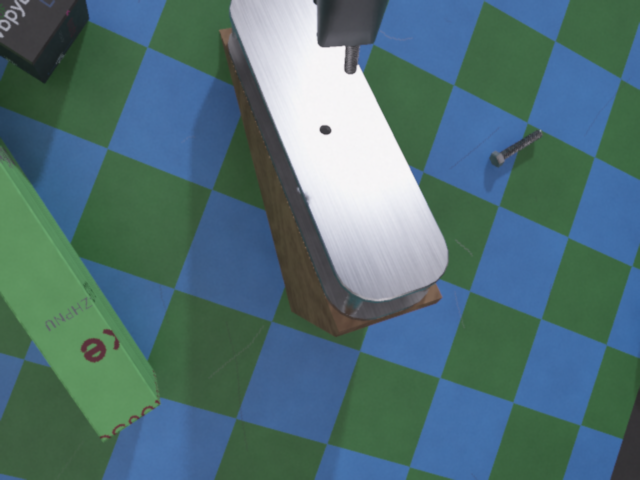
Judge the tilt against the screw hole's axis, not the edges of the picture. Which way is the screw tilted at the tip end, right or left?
Right

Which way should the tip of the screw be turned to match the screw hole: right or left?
Left

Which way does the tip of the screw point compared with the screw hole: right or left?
Right

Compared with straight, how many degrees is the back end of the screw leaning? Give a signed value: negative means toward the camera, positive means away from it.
-11°

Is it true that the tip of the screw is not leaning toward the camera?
Yes

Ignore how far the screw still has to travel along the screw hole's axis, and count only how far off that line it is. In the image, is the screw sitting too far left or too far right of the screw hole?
Right

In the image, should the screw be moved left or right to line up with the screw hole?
Left

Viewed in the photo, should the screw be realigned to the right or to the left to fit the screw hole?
Left
